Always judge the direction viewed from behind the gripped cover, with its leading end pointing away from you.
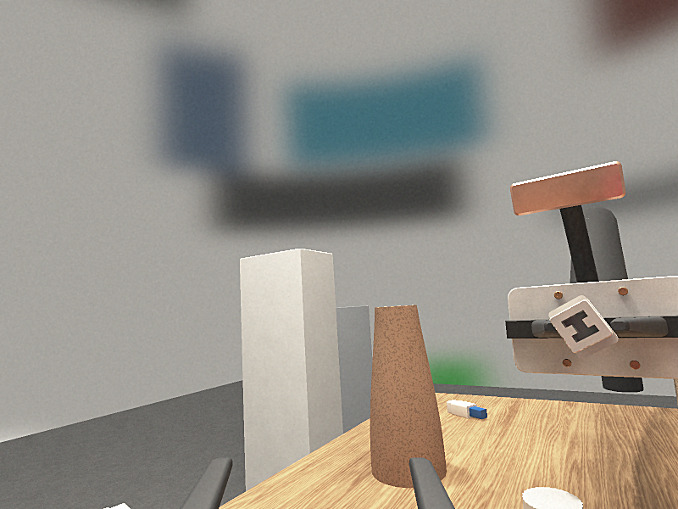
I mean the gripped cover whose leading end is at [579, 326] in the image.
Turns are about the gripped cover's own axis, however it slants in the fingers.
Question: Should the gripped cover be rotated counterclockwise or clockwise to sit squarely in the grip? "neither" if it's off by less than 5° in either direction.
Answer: Counterclockwise
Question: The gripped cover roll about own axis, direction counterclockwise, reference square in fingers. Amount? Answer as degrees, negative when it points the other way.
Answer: -28.1
